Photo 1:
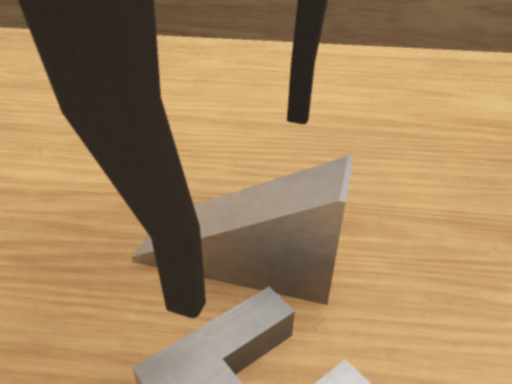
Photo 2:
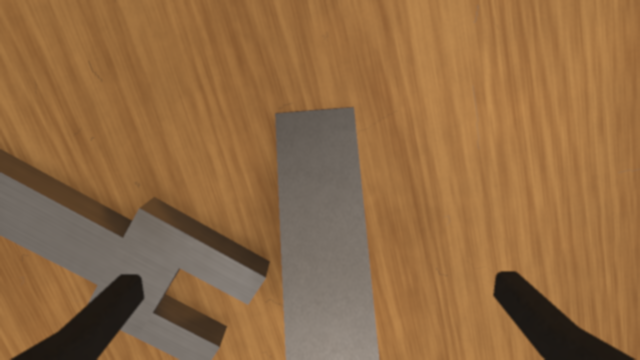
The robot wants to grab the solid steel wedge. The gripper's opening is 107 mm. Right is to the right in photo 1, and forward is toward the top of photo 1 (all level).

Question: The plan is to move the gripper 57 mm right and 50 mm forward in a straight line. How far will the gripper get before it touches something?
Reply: About 49 mm
